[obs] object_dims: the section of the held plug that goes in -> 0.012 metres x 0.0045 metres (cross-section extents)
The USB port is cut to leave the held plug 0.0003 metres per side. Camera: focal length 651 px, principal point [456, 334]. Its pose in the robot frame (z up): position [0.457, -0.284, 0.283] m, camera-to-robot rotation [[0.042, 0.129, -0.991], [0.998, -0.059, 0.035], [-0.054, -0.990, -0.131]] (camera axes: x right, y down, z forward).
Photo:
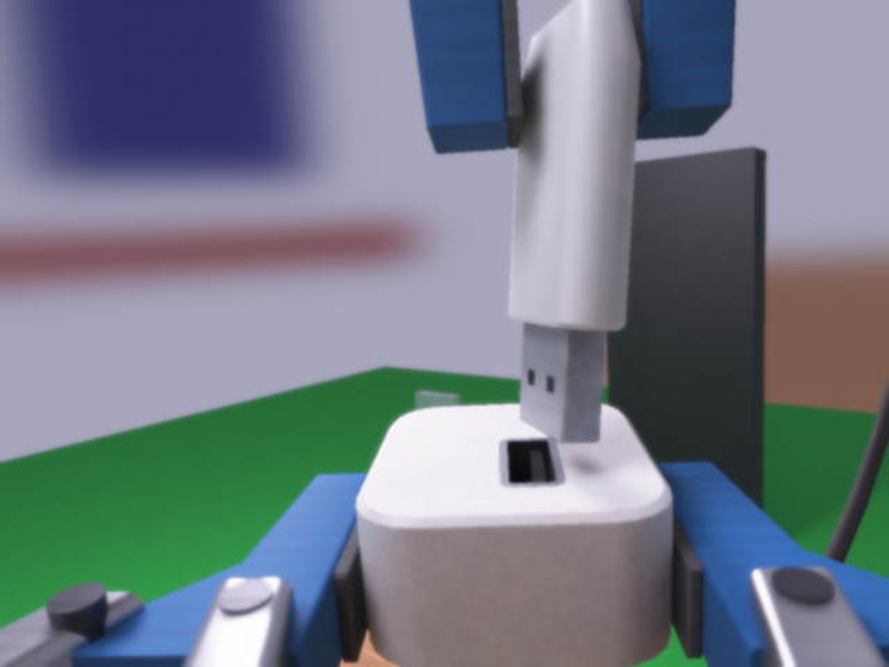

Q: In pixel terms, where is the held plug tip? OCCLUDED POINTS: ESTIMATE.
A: [556, 430]
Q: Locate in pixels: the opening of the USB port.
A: [529, 460]
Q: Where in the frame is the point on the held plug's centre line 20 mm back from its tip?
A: [565, 251]
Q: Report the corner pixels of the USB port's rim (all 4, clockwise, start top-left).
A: [506, 441], [547, 439], [557, 482], [508, 484]
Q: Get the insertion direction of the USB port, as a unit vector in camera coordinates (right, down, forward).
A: [0.06, 0.98, 0.19]
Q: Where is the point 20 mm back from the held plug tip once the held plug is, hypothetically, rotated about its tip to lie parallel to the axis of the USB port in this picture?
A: [550, 252]
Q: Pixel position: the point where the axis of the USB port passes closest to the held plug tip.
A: [528, 432]
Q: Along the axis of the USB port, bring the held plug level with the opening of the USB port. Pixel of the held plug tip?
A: [557, 458]
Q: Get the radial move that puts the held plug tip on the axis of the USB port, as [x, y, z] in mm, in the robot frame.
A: [-0.1, -3.1, 0.0]
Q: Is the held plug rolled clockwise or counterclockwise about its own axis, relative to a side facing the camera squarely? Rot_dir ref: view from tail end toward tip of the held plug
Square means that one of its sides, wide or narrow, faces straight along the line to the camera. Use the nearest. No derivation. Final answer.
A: counterclockwise
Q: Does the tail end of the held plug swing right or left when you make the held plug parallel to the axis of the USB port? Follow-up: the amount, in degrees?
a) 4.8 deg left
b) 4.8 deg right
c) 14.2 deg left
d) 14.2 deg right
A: a
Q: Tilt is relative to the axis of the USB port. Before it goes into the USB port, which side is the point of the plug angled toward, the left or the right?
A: It's angled toward the left.
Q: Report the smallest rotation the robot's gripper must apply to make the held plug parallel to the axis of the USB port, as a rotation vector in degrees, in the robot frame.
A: [6, 7, 0]
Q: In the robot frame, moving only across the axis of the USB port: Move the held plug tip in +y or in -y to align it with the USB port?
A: -y
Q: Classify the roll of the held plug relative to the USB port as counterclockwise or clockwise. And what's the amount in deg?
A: 19.7 deg counterclockwise
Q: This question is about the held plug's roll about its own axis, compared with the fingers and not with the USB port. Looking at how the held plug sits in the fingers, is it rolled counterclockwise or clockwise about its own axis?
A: counterclockwise
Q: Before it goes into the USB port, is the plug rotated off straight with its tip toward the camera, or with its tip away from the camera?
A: It's rotated with its tip toward the camera.
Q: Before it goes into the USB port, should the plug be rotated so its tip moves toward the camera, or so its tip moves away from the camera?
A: It should be rotated so its tip moves away from the camera.
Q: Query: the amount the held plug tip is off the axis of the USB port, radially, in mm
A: 3
